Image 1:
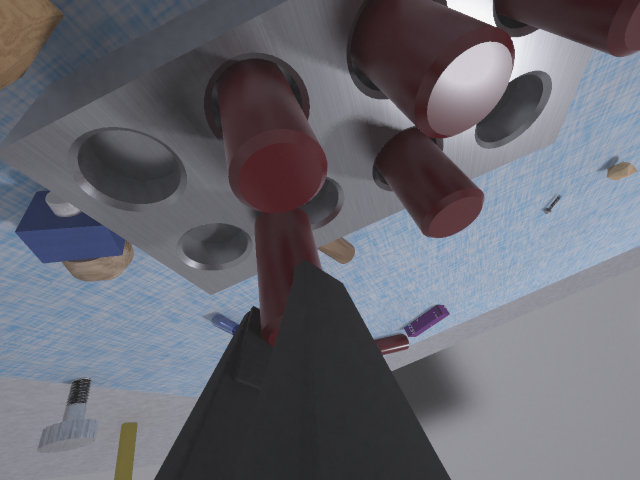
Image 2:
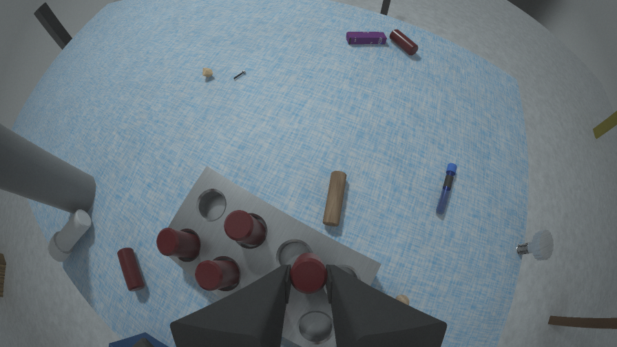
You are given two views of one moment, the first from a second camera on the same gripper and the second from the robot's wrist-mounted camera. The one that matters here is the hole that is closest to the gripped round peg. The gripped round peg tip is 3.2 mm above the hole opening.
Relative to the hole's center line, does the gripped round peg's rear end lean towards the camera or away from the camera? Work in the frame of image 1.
Towards
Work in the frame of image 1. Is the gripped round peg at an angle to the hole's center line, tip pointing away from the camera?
Yes
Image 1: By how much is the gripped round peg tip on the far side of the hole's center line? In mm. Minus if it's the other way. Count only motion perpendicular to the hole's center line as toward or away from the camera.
1.8
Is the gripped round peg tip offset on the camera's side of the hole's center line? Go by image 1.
No
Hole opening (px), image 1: [309, 206]
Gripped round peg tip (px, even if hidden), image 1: [282, 223]
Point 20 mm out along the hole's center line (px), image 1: [322, 239]
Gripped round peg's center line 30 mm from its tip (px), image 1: [291, 279]
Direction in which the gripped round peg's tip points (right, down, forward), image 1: [-0.20, -0.71, 0.67]
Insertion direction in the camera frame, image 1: [-0.28, -0.73, 0.62]
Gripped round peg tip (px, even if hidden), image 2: [308, 266]
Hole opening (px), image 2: [294, 257]
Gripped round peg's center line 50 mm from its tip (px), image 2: [308, 276]
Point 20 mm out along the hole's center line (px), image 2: [292, 257]
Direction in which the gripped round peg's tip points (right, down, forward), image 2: [0.00, 0.26, 0.96]
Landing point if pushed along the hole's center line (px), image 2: [308, 266]
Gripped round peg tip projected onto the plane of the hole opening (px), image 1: [280, 218]
